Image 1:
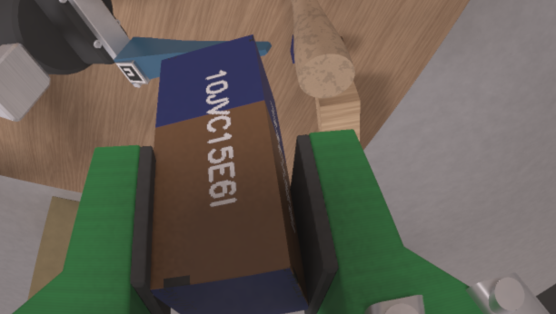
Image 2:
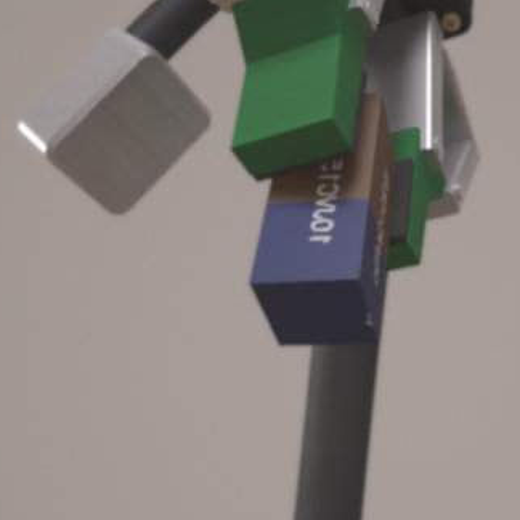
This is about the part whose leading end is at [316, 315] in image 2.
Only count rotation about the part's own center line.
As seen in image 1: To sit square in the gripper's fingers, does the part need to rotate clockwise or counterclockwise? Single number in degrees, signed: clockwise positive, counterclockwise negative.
15
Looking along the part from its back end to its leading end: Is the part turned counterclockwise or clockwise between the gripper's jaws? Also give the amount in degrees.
Counterclockwise, 15°
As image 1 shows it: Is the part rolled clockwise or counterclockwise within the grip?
Counterclockwise
